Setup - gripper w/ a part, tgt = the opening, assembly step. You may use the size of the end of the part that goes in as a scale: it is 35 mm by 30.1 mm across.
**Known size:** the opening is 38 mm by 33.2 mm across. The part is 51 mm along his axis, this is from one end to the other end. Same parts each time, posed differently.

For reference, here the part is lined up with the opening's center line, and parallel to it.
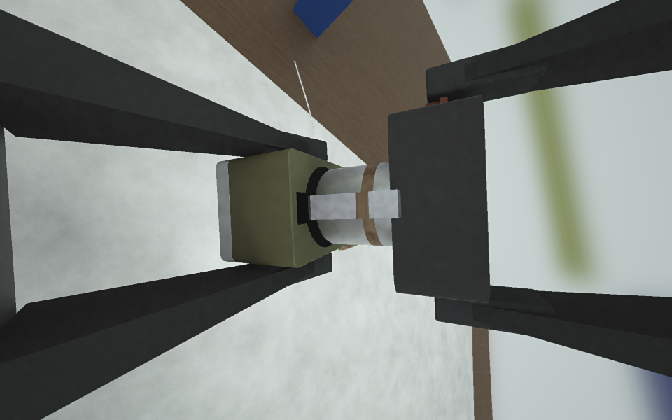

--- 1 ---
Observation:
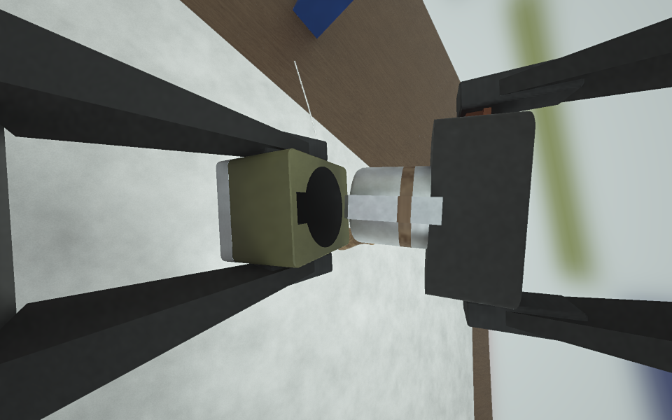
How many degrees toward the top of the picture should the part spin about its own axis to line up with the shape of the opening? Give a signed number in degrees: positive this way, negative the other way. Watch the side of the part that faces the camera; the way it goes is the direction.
1

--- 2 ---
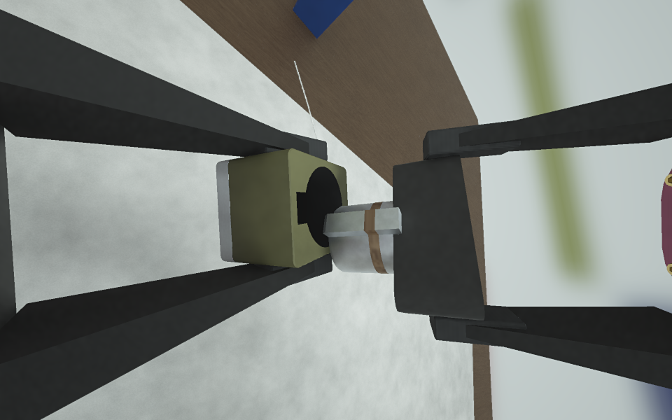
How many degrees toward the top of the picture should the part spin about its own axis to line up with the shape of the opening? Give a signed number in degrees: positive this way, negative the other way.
-26
